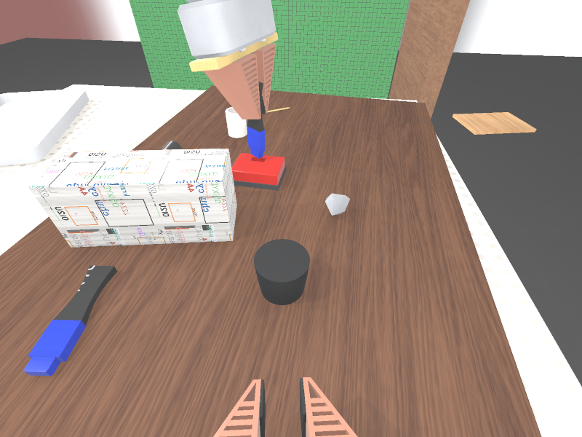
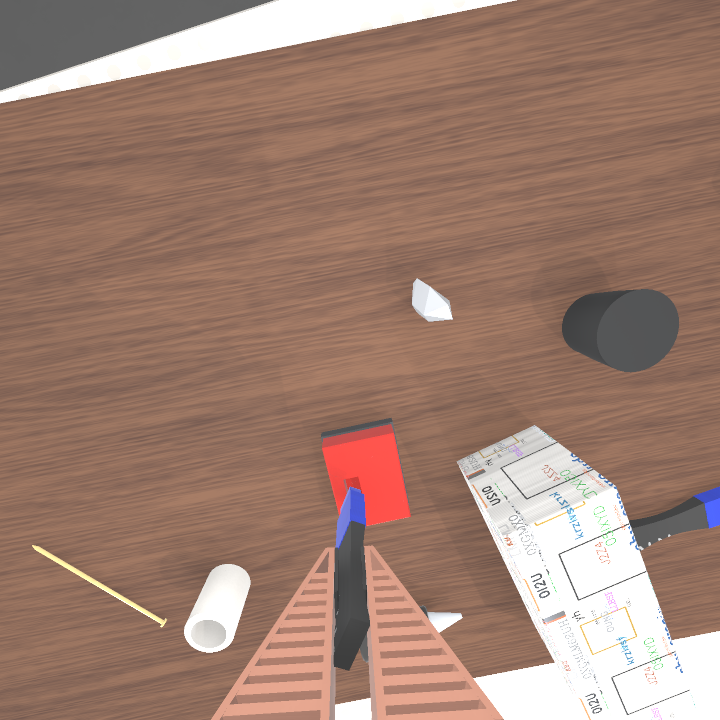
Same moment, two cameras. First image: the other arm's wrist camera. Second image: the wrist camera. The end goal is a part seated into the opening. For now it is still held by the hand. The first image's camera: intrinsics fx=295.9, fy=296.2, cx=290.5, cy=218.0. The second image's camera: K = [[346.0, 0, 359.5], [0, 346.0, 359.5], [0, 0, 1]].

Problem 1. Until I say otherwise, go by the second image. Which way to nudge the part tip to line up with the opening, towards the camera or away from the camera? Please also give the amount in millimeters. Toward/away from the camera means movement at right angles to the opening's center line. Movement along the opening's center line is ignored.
1.7 mm towards
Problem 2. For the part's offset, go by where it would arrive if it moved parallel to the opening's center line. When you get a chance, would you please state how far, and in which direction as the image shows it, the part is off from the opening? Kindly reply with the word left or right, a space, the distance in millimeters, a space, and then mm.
left 1.6 mm
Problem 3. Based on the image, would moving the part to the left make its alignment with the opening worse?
Yes
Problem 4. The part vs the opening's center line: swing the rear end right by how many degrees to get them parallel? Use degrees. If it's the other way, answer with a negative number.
1
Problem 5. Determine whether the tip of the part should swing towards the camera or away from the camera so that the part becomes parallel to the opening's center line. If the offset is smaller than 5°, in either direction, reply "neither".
neither
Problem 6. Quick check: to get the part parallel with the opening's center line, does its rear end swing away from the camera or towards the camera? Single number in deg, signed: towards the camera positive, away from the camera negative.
-1
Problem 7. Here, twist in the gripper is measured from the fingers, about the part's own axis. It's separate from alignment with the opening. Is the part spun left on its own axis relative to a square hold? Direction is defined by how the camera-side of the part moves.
no
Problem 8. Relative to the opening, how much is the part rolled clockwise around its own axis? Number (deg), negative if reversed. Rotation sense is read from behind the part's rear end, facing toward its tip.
33
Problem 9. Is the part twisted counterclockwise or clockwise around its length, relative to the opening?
clockwise
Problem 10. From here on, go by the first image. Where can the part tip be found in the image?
(257, 155)
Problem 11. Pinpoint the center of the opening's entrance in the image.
(258, 159)
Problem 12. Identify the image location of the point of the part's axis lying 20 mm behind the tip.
(256, 136)
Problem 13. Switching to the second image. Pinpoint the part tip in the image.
(350, 498)
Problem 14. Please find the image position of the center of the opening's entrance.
(353, 490)
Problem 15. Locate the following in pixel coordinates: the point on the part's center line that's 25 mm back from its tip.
(350, 534)
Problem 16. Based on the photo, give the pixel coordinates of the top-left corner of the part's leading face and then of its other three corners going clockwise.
(349, 486), (359, 489), (351, 509), (341, 506)
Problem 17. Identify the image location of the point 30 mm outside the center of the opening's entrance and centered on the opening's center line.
(355, 535)
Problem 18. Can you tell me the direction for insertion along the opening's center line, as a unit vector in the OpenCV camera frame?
[-0.04, -0.22, 0.98]
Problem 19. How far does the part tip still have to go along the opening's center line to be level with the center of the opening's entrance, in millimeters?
3.0 mm
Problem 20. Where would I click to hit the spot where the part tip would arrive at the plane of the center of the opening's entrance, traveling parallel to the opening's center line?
(350, 494)
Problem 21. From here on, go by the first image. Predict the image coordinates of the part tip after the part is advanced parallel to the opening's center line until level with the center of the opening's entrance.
(257, 158)
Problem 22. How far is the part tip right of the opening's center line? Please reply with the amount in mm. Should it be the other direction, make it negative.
-0.7
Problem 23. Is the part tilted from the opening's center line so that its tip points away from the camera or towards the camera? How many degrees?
0°
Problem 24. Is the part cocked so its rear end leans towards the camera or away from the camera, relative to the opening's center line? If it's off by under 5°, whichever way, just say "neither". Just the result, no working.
neither
